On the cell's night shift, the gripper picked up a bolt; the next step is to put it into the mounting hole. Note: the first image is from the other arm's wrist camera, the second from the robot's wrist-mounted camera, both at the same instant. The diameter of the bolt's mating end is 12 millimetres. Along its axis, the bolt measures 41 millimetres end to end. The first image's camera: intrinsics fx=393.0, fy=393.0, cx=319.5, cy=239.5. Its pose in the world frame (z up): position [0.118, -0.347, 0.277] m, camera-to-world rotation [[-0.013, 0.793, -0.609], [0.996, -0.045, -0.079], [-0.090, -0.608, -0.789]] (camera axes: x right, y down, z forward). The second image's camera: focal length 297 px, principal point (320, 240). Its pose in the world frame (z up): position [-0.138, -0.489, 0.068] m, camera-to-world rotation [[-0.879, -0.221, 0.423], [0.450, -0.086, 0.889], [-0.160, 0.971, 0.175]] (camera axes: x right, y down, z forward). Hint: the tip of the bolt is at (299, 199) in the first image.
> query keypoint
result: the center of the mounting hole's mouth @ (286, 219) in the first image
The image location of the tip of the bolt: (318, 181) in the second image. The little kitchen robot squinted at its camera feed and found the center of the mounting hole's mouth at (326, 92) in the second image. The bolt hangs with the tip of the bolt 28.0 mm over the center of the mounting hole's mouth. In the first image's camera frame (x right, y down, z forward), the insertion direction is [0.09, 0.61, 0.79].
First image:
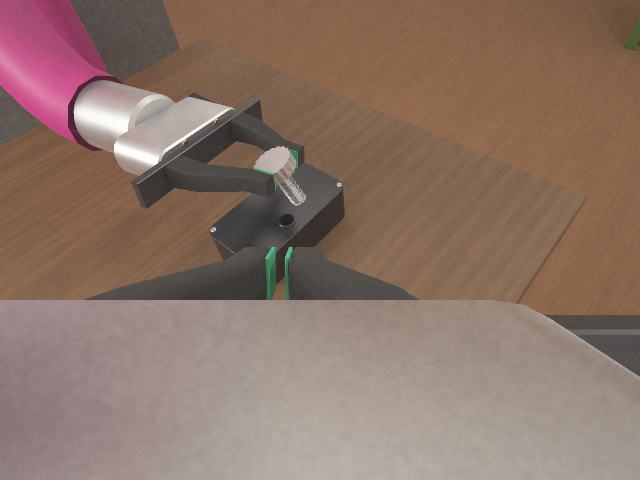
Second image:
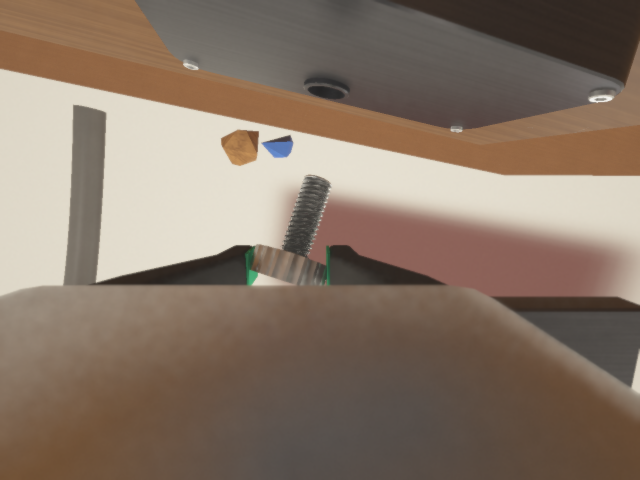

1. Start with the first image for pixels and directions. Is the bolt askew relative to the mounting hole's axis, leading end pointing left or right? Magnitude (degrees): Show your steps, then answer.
Leading end at (299, 199)
30 mm back along its center line: (279, 172)
If it were straight, that would be at (293, 169)
The difference has a component of 14.6 px left
At about 1.46 px/mm, that's 14.6 / 1.46 = 10.0 mm
Its tail end leans asin(10.0 / 30) = 19° that way, so its leading end points right
=> right, 19°
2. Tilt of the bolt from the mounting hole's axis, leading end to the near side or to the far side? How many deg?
near side, 5°
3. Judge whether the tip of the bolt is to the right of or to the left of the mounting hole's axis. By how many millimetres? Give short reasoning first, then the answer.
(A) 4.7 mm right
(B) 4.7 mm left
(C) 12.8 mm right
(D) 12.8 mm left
Leading end at (299, 199), mounting hole at (286, 219)
Gap along the axis ≈ 28.0 mm
Pushed straight in, it lands at (303, 223)
Its miss has a component of 15.9 px right
Scale that way ≈ 1.24 px/mm
Offset = 15.9 / 1.24 = 12.8 mm
=> C
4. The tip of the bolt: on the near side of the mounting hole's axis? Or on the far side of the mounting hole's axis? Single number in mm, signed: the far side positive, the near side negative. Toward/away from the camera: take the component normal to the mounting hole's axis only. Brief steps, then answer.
The first image: leading end at (299, 199), mounting hole at (286, 219)
The second image: leading end at (318, 181), mounting hole at (326, 92)
Let g be the gap along the axis, d the offset away from the first image's camera, and s the offset to the right in the first image
s ≈ 12.8 mm
In the first image it looks 12.2 mm out along the axis: 0.67 g + 0.75 d - 0.02 s = 12.2
In the second image it looks 31.0 mm out along the axis: 0.96 g - 0.18 d + 0.21 s = 31.0
Solving: g = 27.9 mm, d = -8.3 mm
=> -8.3
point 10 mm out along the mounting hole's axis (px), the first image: (284, 211)
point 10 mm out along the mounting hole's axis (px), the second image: (321, 124)
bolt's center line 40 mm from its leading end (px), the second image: (285, 279)
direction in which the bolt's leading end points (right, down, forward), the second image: [0.30, -0.94, 0.14]
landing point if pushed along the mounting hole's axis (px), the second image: (330, 106)
